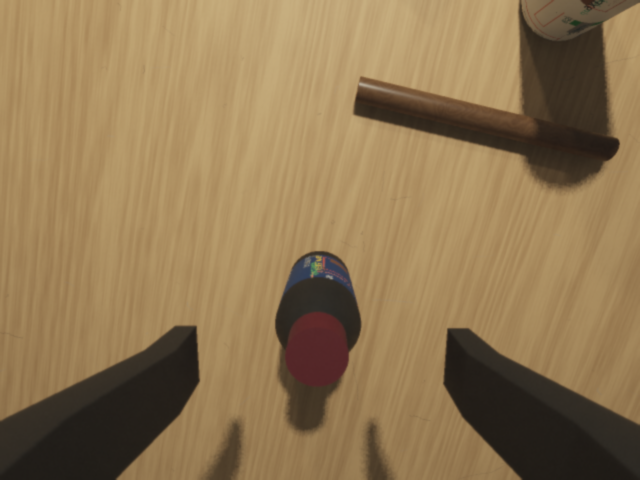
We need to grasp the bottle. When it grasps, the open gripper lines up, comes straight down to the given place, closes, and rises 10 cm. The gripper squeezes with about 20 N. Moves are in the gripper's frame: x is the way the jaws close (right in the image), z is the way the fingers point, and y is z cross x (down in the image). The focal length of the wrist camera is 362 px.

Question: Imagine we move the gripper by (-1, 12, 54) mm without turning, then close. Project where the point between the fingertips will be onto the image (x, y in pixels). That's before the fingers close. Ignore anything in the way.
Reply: (319, 323)

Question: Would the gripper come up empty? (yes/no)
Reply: no

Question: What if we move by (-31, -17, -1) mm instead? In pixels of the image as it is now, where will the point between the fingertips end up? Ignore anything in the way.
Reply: (226, 306)

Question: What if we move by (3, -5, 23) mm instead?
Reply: (328, 314)

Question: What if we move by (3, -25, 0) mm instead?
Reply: (330, 283)

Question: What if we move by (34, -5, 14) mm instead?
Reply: (414, 325)

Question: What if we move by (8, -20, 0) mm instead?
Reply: (347, 297)

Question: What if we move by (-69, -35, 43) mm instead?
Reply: (164, 231)
